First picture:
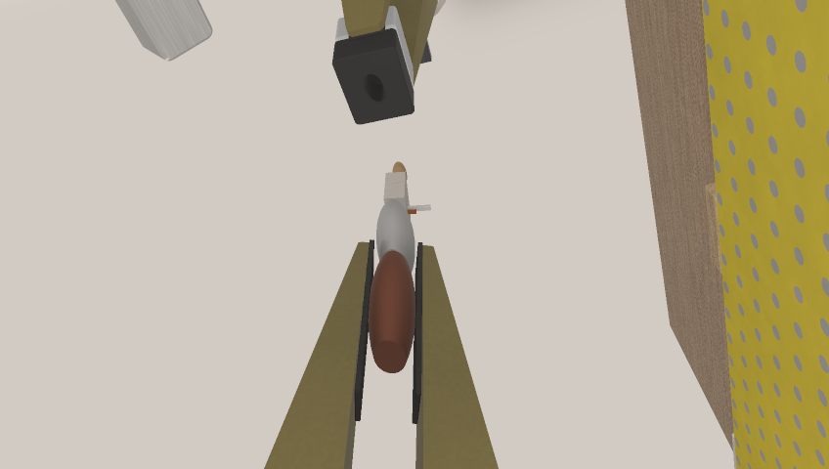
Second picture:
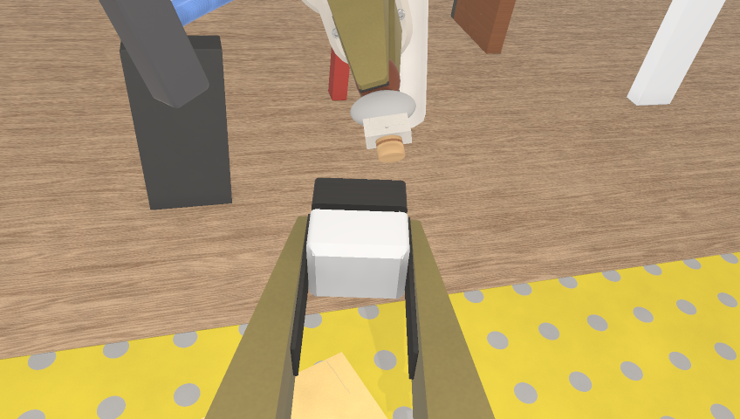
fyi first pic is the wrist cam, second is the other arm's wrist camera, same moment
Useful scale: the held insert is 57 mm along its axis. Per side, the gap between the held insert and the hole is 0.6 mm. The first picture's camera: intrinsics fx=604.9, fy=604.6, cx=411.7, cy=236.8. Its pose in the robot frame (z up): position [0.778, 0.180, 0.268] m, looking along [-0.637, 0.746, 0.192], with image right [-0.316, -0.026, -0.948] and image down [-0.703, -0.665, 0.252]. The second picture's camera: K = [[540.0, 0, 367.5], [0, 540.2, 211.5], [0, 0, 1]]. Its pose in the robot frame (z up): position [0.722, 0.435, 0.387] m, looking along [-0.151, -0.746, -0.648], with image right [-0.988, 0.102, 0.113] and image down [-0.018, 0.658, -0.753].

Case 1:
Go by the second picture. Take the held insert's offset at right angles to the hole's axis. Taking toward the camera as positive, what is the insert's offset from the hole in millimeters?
-5 mm
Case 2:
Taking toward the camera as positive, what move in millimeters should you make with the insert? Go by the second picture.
5 mm
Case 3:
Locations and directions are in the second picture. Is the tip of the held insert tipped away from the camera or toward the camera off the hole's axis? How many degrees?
away, 1°
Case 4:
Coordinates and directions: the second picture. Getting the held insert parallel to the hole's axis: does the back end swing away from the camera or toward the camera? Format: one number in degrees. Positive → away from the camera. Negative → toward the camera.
1
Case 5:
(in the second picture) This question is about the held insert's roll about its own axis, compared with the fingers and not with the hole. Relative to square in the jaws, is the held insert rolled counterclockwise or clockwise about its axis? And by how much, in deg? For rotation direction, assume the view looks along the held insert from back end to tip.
counterclockwise, 8°
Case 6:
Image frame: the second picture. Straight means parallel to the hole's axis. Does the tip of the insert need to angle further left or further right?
Further left
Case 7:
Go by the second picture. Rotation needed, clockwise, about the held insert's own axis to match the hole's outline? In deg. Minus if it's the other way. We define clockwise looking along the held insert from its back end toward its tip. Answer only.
-9
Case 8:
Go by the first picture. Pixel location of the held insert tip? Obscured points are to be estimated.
(399,173)
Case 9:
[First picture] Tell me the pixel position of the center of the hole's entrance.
(374,88)
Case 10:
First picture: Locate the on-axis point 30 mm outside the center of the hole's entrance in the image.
(371,161)
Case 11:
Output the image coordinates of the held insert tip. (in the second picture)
(392,157)
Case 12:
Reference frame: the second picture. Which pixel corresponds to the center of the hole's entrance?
(359,204)
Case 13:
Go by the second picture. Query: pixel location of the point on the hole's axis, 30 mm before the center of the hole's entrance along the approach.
(362,135)
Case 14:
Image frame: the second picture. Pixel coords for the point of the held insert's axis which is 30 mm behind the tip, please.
(381,101)
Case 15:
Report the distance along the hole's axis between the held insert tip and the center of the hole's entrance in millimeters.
26 mm
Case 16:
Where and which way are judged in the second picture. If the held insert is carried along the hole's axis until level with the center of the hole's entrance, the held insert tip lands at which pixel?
(394,219)
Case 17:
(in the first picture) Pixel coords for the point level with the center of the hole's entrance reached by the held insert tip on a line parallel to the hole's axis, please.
(399,111)
